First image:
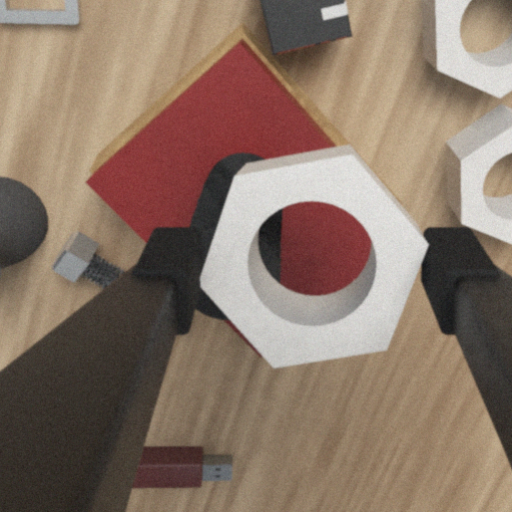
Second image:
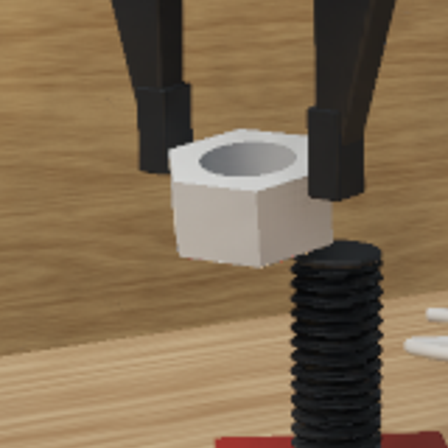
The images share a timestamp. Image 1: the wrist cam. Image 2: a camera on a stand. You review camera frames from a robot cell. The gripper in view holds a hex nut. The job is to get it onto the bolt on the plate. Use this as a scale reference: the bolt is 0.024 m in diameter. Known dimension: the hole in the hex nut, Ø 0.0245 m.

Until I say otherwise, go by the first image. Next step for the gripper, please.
Tilt the hex nut's back end 3.7° to the right and 8.6° further from the camera, pivoting on its leading end. Shift the hex nut 18 mm to the left and 11 mm further from the camera. Then push it straight on.
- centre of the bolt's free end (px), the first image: (227, 275)
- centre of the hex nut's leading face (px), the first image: (314, 241)
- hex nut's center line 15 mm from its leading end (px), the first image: (312, 257)
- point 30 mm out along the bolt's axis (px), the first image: (215, 340)
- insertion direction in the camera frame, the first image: [0.00, -0.34, 0.94]
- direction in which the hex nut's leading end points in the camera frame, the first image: [0.05, -0.19, 0.98]
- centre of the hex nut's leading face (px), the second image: (252, 233)
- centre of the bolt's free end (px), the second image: (336, 250)
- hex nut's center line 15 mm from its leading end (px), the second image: (248, 179)
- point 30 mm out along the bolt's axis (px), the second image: (336, 133)
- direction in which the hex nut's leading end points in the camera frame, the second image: [0.08, 0.93, 0.36]
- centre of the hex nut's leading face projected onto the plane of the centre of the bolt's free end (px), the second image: (252, 247)
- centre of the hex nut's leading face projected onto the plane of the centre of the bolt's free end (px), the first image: (313, 235)
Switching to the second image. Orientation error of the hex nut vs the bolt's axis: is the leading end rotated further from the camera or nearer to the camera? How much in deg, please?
9.0° further
